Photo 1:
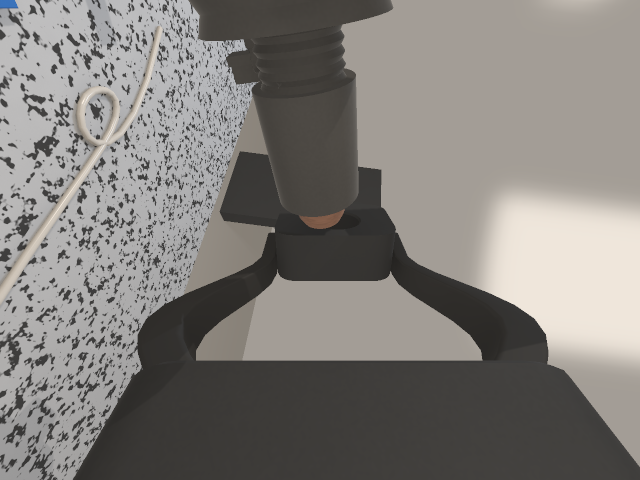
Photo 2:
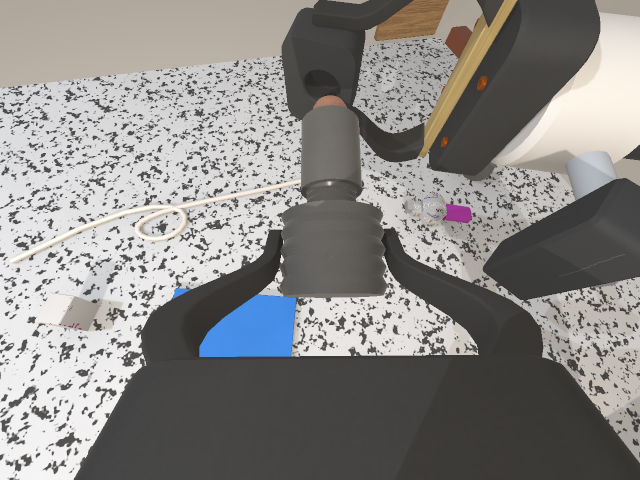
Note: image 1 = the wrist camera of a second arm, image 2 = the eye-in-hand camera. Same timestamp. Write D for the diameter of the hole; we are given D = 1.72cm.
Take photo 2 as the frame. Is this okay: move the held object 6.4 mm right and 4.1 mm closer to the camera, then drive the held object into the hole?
Not yet. That move goes the wrong way. Swing the held object's tail end 18° left and 2° closer to the camera, pivoting on its tip. Move the held object 6.4 mm left and 4.1 mm closer to the camera. Then slide it straight in.
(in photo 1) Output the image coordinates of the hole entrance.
(336, 219)
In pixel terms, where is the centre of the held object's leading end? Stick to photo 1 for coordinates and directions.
(322, 216)
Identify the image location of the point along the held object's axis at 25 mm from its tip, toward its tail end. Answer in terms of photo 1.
(313, 151)
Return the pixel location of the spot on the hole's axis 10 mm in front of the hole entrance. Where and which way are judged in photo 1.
(337, 194)
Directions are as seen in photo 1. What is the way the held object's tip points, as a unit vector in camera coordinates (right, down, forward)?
[0.12, 0.72, 0.68]
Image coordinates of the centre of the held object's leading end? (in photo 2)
(329, 106)
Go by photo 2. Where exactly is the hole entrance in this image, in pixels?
(321, 88)
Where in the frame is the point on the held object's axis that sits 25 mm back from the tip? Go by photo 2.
(330, 153)
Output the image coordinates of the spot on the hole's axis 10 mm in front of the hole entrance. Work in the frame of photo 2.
(315, 104)
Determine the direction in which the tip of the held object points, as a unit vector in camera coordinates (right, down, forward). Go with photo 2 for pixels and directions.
[-0.01, -0.97, 0.24]
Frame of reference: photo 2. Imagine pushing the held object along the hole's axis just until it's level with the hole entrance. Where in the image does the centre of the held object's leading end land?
(331, 101)
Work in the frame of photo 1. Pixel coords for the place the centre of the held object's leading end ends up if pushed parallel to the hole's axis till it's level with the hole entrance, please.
(322, 224)
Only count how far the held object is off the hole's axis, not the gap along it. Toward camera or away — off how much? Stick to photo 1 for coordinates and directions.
5.3 mm toward the camera.
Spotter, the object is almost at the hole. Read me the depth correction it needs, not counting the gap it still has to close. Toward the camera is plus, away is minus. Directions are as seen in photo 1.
-5.3 mm
